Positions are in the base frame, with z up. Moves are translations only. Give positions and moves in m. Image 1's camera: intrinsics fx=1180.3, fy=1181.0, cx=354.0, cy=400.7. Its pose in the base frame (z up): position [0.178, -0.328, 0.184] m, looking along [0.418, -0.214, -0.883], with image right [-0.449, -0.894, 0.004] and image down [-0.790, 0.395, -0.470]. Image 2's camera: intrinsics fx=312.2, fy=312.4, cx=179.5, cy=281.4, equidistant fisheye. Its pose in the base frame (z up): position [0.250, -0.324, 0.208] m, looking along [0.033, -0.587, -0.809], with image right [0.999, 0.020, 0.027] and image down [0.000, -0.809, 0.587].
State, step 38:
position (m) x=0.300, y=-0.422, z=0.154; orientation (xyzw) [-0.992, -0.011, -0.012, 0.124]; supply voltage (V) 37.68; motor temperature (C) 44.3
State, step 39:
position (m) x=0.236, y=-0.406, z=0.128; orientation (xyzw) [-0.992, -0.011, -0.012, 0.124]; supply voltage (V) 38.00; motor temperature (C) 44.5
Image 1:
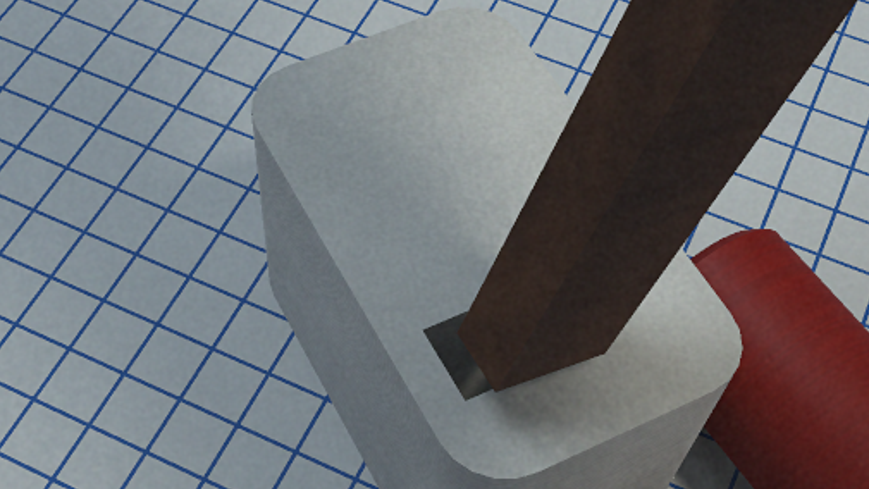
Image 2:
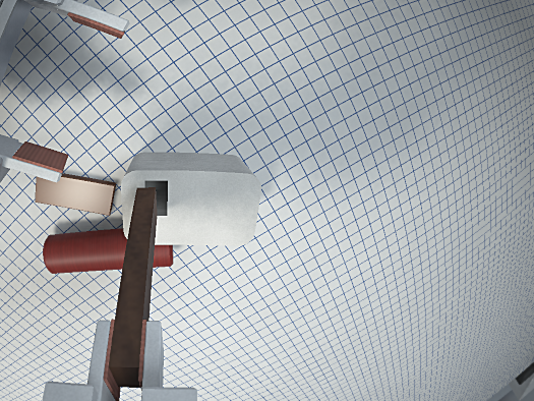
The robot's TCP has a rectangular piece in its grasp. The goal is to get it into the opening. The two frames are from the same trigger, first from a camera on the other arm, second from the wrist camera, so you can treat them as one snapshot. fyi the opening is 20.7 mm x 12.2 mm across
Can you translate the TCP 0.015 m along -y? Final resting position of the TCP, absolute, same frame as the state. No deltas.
x=0.236, y=-0.421, z=0.128
